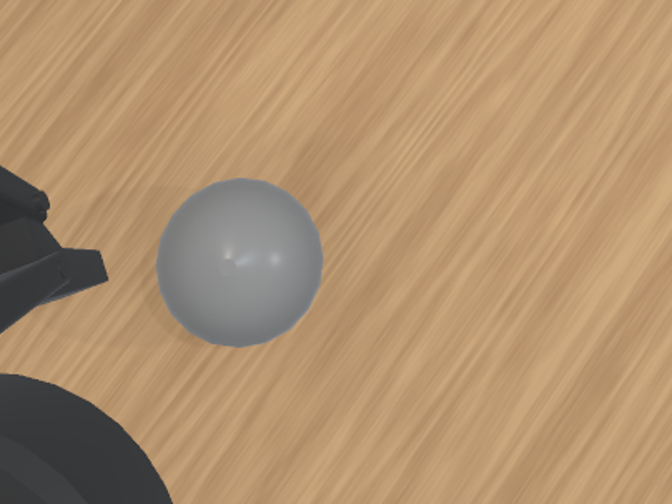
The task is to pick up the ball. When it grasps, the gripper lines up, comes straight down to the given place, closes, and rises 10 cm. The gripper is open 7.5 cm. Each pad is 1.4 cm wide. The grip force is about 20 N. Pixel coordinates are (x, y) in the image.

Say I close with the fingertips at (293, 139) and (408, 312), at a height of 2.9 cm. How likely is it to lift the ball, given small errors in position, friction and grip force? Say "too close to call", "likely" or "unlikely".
unlikely
